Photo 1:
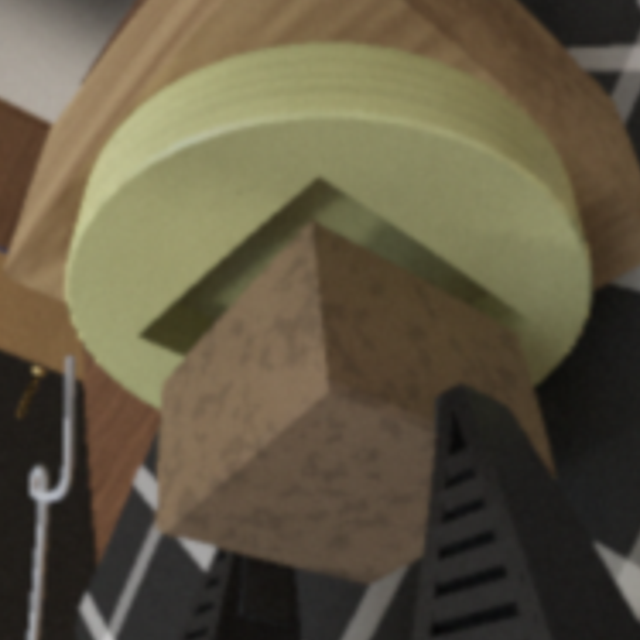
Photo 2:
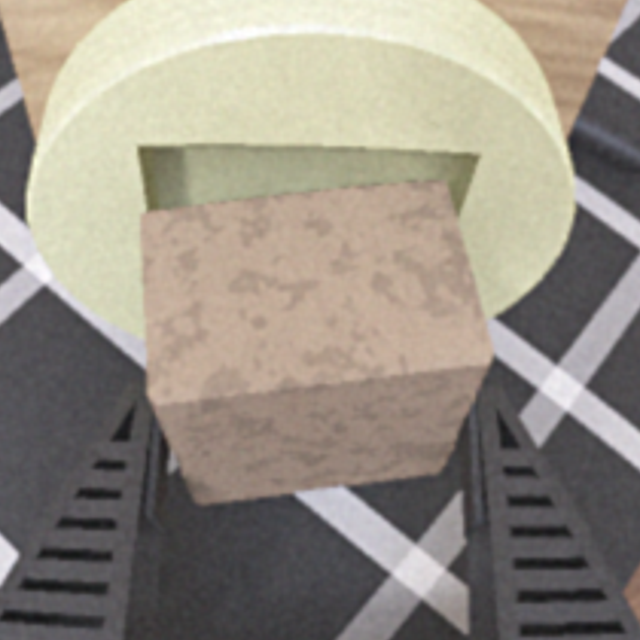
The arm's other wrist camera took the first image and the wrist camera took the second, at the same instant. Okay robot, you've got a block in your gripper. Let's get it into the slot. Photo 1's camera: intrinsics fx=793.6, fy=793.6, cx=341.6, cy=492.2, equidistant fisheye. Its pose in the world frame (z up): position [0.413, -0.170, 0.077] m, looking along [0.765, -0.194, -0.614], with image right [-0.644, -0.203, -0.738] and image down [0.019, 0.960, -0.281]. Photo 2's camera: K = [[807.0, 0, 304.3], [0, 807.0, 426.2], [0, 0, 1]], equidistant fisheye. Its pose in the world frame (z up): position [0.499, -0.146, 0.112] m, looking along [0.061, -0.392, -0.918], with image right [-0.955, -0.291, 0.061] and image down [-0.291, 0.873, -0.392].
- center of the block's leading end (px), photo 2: (295, 273)
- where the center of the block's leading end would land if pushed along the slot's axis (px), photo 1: (337, 333)
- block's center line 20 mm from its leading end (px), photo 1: (348, 449)
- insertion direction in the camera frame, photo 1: [-0.01, -0.91, 0.42]
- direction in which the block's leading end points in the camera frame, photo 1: [-0.09, -0.86, 0.50]
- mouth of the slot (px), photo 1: (332, 326)
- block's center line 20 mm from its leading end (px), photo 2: (312, 380)
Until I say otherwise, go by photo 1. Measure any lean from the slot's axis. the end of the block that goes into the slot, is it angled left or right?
left
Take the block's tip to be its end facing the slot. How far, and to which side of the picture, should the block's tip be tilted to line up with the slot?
4° to the right
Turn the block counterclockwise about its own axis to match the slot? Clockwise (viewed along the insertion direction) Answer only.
no
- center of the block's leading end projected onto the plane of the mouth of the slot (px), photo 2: (295, 253)
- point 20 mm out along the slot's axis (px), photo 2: (303, 351)
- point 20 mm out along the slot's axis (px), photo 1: (332, 426)
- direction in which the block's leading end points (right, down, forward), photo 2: [-0.14, -0.91, 0.38]
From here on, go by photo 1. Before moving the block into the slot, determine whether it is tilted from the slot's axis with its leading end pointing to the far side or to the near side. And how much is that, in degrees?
5 degrees to the far side
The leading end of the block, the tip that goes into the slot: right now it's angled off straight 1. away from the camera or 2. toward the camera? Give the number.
1
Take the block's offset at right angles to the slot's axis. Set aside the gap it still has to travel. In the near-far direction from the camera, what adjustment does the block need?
Move it nearer the camera.
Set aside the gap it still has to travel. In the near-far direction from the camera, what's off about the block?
It's too far from the camera.
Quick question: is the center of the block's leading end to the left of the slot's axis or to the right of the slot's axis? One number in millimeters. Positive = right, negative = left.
0.8
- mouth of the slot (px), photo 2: (301, 246)
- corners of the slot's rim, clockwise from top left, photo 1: (136, 336), (319, 175), (533, 322), (341, 426)
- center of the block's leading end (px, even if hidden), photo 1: (337, 352)
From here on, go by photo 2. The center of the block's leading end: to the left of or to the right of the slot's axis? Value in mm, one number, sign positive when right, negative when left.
-1.0
